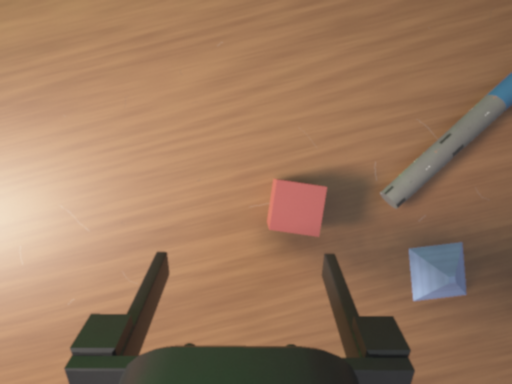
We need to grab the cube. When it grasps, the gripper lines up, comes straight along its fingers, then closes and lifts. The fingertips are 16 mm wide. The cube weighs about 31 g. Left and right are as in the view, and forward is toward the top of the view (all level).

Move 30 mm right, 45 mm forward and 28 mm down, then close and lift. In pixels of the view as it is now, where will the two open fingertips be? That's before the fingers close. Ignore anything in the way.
(225, 183) and (359, 185)

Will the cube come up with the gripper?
Yes

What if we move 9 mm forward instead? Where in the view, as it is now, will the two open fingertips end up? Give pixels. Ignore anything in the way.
(168, 247) and (322, 248)

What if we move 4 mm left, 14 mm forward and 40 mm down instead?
(178, 227) and (305, 228)

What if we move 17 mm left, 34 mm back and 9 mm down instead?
(145, 312) and (290, 313)

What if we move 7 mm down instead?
(172, 258) and (319, 260)
